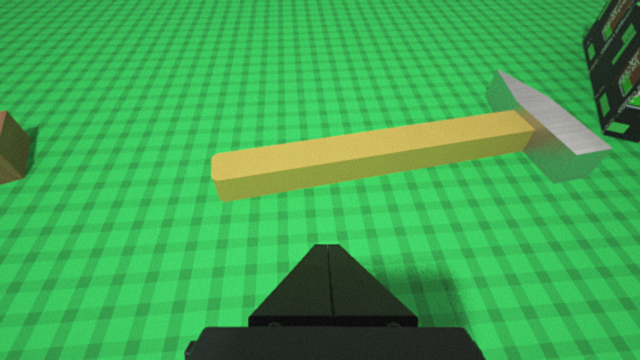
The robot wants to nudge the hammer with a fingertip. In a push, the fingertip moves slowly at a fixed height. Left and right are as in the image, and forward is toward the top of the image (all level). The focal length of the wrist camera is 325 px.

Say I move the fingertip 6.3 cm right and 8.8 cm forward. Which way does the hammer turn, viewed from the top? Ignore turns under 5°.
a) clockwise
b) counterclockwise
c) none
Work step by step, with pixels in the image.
The push goes from [326, 251] to [412, 142].
In the image, it goes mostly up.
The center of mass is at [520, 130].
The push's line passes left of the center of mass.
Pushing up, left of the center of mass, turns it clockwise.
Answer: a

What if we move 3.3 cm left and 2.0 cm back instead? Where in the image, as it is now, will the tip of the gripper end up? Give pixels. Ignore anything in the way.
[259, 286]

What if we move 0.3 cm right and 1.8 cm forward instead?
[331, 223]

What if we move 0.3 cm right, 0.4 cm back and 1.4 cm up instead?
[334, 243]

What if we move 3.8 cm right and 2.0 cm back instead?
[403, 288]

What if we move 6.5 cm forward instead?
[325, 164]

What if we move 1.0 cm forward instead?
[326, 234]

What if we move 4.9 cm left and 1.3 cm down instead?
[239, 263]
